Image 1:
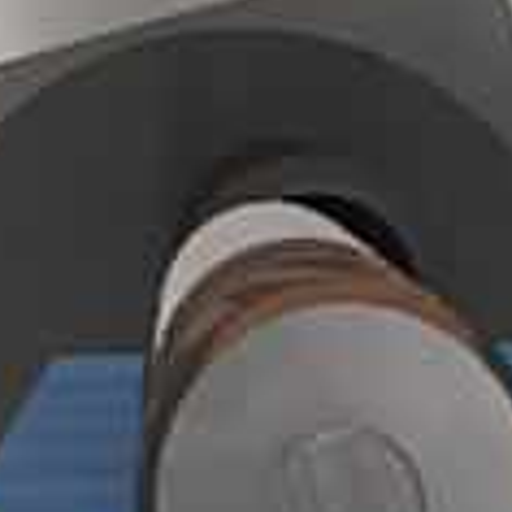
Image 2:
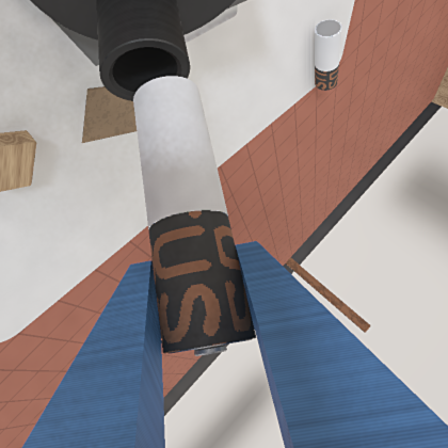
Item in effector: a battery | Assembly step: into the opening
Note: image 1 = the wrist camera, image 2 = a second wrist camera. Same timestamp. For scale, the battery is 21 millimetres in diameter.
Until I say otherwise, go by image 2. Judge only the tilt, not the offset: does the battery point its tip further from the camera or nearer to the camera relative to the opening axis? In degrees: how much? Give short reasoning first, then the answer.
Tip at (166, 97)
50 mm back along its center line: (194, 256)
If it were straight, that would be at (191, 256)
The difference has a component of 0.8 px further from the camera
At about 0.97 px/mm, that's 0.8 / 0.97 = 0.8 mm
Its back end leans asin(0.8 / 50) = 1° that way, so its tip points nearer to the camera
Final answer: Nearer, 1°

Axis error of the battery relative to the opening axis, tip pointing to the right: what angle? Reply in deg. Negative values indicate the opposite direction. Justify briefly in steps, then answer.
Tip at (166, 97)
50 mm back along its center line: (194, 256)
If it were straight, that would be at (191, 256)
The difference has a component of 2.4 px to the right
At about 4.03 px/mm, that's 2.4 / 4.03 = 0.6 mm
Its back end leans asin(0.6 / 50) = 1° that way, so its tip points to the left
Final answer: -1

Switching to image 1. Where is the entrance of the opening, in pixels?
(317, 299)

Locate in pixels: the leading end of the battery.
(270, 312)

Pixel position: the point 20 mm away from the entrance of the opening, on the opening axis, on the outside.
(338, 330)

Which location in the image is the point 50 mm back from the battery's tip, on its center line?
(313, 418)

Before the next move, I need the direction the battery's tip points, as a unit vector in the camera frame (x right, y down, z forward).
[-0.02, 0.13, 0.99]

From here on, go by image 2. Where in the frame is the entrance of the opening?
(145, 74)

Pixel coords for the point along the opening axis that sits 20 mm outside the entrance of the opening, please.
(152, 123)

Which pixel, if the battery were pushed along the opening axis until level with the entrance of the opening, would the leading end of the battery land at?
(162, 71)

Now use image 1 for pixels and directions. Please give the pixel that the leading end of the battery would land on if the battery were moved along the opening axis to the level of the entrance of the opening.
(263, 297)
